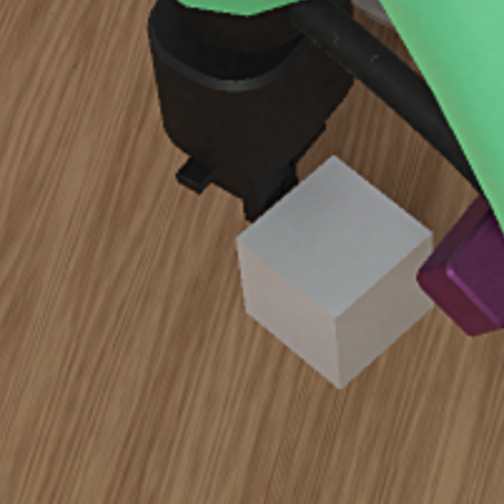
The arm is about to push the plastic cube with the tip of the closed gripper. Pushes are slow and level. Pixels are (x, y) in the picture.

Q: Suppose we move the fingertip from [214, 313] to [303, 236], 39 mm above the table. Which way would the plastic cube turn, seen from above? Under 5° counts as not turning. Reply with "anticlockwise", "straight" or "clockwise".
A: clockwise
